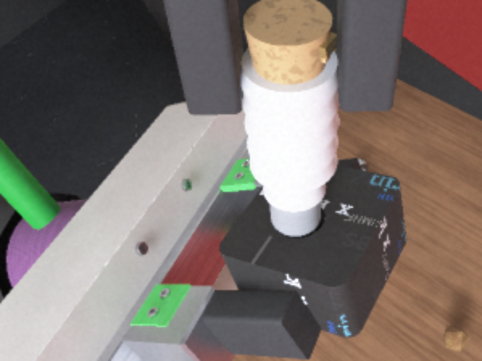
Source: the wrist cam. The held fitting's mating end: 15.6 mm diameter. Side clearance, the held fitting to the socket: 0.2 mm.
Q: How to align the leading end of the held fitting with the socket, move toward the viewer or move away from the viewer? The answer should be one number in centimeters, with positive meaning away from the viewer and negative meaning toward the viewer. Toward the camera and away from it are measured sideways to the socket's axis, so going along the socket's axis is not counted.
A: 0.08

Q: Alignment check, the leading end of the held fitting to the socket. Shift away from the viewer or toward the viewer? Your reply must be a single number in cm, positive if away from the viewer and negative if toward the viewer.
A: 0.08

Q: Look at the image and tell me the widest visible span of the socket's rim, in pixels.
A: 50 px

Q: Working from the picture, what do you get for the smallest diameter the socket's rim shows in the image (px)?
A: 35 px

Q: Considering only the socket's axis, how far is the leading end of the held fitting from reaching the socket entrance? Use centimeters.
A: 0.23 cm

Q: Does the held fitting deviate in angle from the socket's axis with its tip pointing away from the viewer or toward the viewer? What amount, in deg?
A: Away, 8°

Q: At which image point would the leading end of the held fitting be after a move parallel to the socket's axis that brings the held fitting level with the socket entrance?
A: (297, 222)

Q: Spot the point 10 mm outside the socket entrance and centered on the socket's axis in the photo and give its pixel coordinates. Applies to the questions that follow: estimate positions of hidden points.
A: (294, 197)

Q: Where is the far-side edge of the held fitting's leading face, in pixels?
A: (290, 200)

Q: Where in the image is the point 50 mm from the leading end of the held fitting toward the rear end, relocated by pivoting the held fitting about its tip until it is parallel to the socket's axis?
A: (252, 82)

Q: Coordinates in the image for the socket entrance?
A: (301, 219)

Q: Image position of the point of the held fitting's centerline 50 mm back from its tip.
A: (290, 90)

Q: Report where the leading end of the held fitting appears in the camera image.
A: (295, 217)

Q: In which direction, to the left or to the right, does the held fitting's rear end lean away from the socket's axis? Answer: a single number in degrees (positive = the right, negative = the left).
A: 10

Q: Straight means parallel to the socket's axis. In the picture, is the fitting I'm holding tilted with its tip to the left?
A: Yes

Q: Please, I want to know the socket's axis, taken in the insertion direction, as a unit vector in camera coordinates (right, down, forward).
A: [0.19, 0.66, 0.73]
